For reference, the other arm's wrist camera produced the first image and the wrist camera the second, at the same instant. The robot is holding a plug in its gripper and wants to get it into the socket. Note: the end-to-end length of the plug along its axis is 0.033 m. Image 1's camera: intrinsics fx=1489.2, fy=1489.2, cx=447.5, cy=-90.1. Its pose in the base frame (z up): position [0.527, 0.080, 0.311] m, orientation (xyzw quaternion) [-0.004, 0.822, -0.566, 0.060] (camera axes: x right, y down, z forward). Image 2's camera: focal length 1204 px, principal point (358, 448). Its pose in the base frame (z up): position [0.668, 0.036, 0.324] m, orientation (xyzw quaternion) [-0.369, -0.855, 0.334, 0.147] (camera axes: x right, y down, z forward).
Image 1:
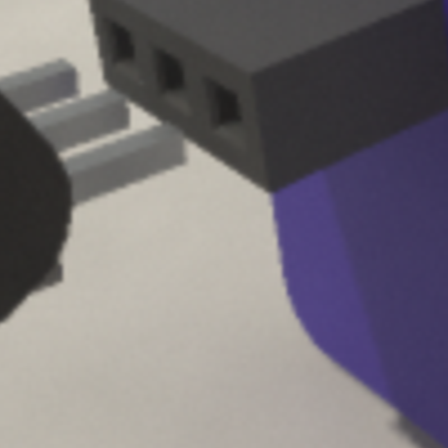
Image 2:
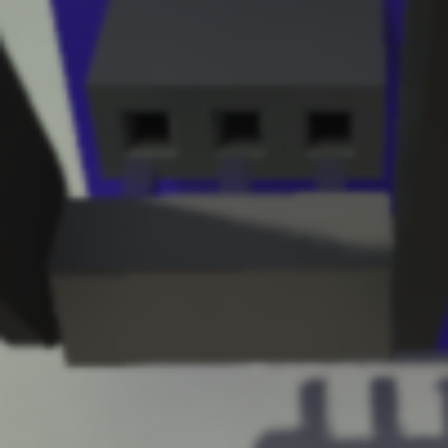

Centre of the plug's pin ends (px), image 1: (121, 107)
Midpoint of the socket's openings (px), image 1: (170, 79)
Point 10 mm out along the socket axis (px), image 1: (91, 111)
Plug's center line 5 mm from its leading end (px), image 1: (81, 121)
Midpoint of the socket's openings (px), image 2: (239, 133)
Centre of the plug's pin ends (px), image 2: (236, 167)
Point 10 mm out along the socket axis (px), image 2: (234, 177)
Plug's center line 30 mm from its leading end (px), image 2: (226, 305)
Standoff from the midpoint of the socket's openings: 6 mm
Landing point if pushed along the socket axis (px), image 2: (239, 139)
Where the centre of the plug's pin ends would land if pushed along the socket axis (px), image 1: (171, 87)
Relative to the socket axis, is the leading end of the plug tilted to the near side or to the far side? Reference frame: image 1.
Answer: Far side
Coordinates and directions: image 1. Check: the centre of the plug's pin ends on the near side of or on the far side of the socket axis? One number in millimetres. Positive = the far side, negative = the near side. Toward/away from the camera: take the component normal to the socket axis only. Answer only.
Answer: 0
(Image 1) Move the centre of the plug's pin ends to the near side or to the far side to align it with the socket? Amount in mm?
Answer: 0 mm
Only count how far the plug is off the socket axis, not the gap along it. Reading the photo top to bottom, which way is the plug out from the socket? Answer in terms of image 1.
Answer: Toward the bottom
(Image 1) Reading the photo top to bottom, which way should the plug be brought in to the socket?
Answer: Toward the top
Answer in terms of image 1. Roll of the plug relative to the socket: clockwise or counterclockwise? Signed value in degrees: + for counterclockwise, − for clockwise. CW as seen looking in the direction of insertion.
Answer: 0
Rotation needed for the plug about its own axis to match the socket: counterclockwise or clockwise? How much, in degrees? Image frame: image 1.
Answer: 0°
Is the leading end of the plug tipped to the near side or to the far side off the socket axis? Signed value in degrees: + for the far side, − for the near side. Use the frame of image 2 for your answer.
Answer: 5
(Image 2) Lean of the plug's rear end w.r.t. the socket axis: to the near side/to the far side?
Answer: Near side
